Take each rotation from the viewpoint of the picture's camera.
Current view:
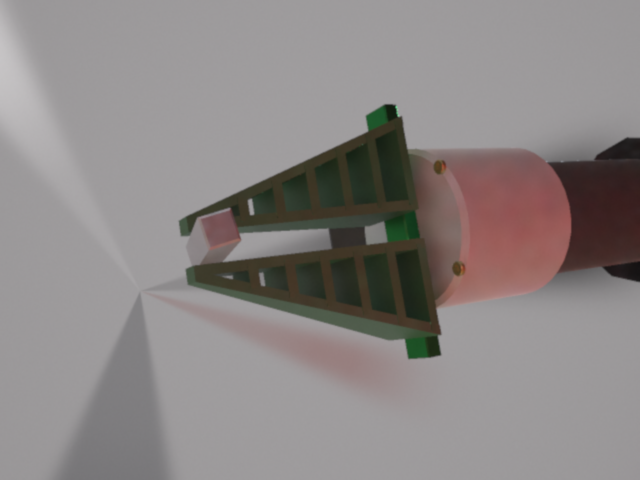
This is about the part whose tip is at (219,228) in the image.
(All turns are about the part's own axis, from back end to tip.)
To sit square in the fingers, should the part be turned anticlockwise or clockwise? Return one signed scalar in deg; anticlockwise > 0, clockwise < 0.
-10
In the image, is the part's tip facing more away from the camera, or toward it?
Toward
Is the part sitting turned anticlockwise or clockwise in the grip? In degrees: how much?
Anticlockwise, 10°
